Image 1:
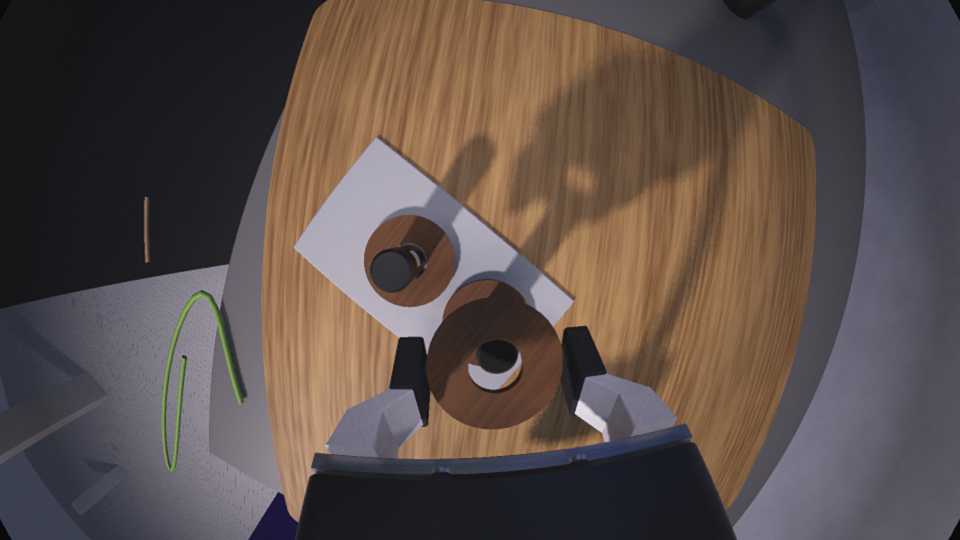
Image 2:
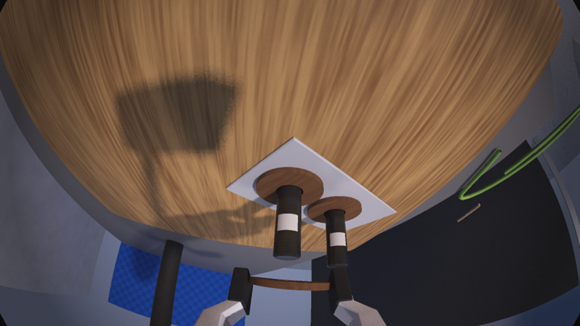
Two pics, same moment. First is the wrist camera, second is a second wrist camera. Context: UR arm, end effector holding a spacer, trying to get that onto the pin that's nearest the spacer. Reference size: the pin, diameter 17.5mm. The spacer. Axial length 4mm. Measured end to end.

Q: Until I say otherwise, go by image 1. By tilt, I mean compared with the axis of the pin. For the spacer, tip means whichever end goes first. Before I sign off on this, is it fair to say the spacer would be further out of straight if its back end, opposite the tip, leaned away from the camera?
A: No
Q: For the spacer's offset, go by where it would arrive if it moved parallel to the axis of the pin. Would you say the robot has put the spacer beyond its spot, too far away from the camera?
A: No
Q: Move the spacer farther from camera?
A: Yes
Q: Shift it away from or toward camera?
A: Away
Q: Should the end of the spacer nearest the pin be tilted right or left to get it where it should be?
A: right
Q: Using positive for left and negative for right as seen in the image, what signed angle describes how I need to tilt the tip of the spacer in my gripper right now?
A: -3.8°
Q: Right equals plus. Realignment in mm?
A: 2 mm
